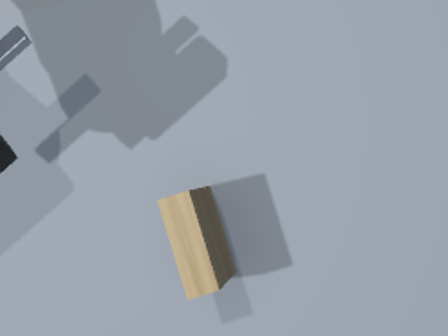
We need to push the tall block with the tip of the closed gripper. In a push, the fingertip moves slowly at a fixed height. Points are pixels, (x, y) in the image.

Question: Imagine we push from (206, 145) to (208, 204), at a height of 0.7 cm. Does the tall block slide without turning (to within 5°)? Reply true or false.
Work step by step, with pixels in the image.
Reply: In the image, it goes mostly down.
The center of mass is at (199, 238). Projected to the push's height, it's at (208, 233).
The push's line passes through the center of mass.
Pushing down, through the center of mass, slides it with almost no turn.
Answer: true
